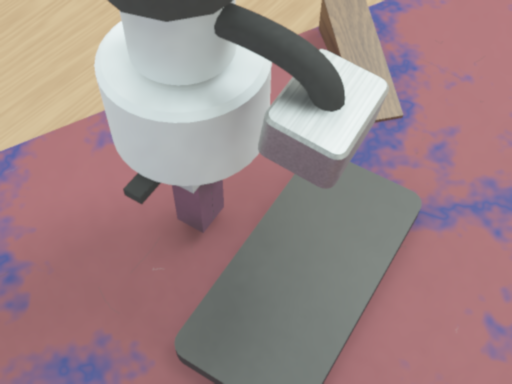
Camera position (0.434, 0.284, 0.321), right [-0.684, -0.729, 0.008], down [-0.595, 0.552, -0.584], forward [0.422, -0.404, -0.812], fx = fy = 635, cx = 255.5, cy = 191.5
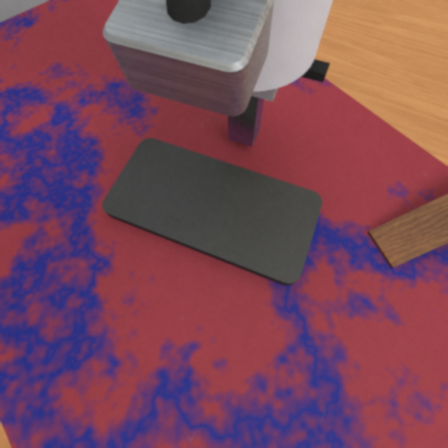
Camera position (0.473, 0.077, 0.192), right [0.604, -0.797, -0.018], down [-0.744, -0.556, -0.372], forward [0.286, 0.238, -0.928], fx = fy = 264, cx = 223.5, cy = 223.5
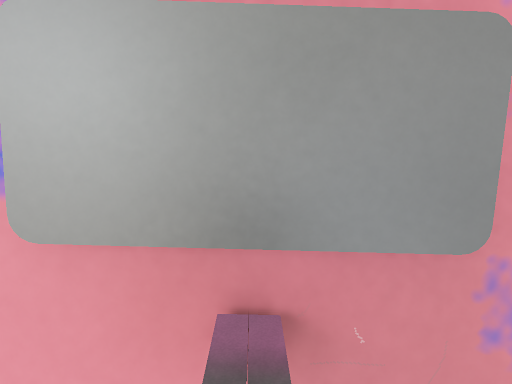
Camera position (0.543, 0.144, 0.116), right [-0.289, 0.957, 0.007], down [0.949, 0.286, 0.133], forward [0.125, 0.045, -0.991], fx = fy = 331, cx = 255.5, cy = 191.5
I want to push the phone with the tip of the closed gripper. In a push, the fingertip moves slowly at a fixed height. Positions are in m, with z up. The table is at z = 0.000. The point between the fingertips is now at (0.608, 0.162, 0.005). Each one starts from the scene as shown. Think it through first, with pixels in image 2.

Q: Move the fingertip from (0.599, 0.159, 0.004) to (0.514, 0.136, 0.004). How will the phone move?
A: Center of mass: (211, 204)
Path: (239, 144) to (198, 233)
The line of the push goes through the center of mass.
That leaves almost no lever to turn it.
Answer: It slides along with almost no turn.

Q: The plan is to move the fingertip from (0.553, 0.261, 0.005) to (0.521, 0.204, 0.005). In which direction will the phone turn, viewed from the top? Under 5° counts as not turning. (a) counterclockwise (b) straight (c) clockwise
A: Center of mass: (211, 204)
Path: (120, 123) to (140, 179)
Looking along the push, its line passes 0.046 m right of the center of mass.
Pushing on the right turns it counterclockwise.
Answer: a
